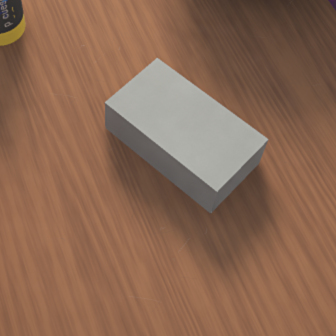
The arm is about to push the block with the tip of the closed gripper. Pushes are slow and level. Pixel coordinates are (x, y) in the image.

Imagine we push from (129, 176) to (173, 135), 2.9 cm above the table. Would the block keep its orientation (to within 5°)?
Yes.
